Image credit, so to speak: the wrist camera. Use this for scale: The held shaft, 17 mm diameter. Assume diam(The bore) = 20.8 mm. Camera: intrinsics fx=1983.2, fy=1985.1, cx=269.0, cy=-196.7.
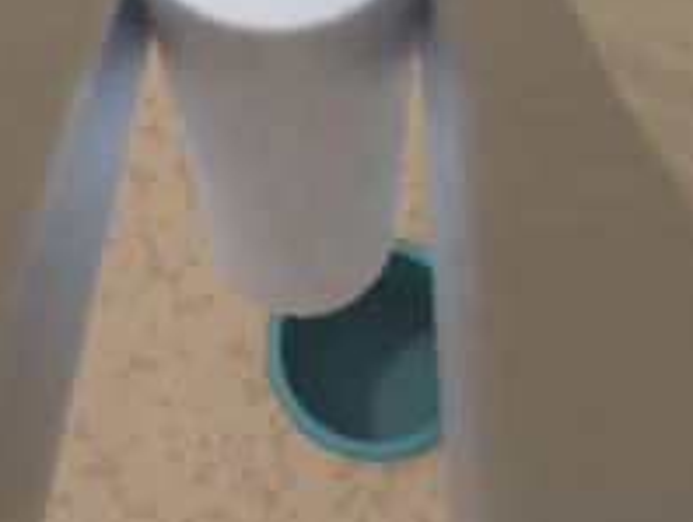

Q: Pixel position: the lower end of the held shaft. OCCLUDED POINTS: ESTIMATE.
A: (301, 221)
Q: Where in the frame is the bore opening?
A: (374, 343)
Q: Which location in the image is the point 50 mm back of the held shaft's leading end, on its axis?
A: (288, 52)
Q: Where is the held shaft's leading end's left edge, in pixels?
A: (207, 221)
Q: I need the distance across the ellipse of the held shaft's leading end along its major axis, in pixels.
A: 187 px
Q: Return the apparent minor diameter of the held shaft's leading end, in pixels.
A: 185 px
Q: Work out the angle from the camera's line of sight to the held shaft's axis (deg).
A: 13 degrees
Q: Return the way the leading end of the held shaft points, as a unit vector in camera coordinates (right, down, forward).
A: [0.03, 0.42, 0.91]
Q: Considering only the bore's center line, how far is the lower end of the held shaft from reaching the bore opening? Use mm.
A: Can't tell exactly from nearly end-on: about 39 to 63 mm. A look from the side would help.
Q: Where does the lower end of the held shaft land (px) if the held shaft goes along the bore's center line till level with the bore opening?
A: (307, 309)
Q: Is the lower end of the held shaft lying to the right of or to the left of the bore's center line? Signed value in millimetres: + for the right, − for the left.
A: -7.2
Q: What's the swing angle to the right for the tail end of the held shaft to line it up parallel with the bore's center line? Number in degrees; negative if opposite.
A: 0
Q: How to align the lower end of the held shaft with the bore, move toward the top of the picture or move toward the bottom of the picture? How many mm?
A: down, 3.8 mm
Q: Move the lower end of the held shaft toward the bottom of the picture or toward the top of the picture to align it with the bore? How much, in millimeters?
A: down, 3.8 mm
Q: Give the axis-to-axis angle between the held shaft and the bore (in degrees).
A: 0 degrees
